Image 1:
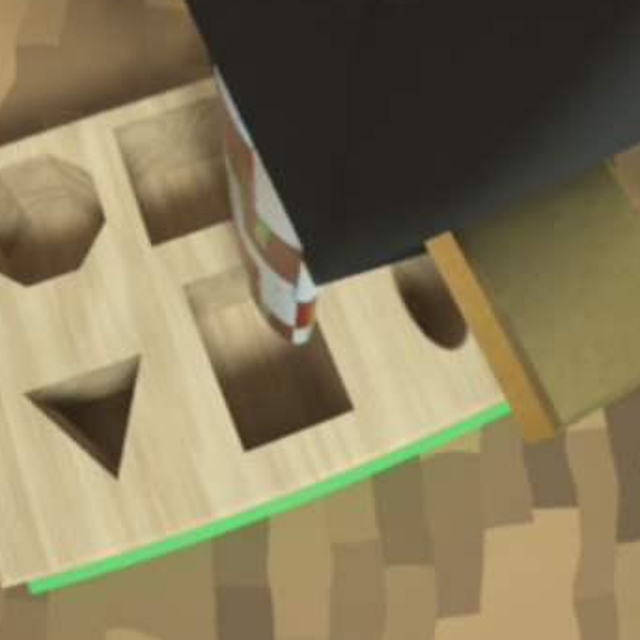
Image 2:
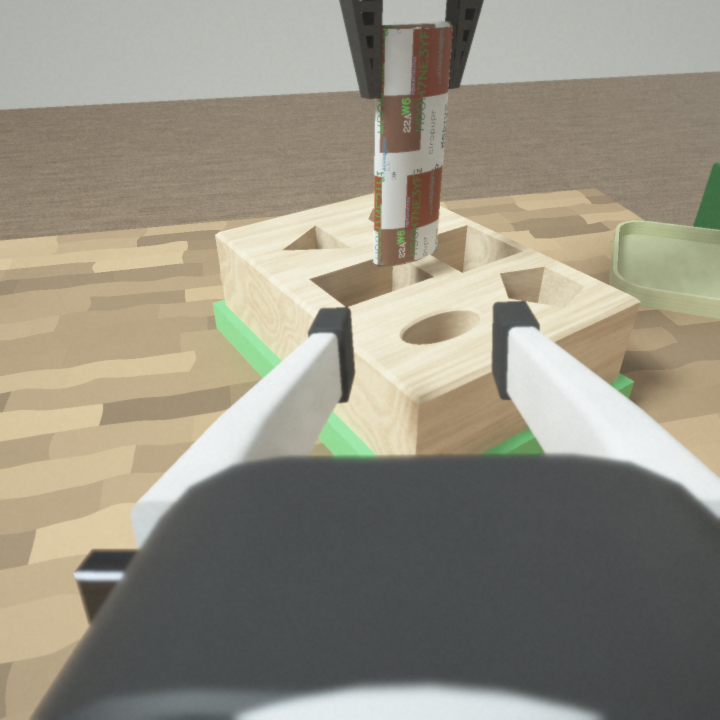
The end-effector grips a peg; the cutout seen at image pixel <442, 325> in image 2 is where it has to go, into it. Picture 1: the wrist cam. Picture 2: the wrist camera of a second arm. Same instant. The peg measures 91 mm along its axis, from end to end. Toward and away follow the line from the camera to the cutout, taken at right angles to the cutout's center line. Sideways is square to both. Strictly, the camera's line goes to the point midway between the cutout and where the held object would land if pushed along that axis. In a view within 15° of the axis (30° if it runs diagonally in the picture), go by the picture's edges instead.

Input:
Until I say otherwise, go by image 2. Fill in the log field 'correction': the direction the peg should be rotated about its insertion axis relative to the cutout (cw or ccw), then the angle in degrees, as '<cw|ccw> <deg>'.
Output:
cw 2
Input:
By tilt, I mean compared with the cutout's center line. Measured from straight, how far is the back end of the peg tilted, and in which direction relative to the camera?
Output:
3°, away from the camera
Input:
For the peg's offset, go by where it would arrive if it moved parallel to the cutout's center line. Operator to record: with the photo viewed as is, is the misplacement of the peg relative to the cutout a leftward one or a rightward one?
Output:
Leftward
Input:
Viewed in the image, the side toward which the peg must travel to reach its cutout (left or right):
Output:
Right
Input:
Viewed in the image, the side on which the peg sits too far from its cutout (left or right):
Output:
Left
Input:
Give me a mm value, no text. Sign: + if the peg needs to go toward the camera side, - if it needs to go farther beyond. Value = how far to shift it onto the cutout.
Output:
39.9
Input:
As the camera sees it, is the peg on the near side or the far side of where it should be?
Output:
the far side
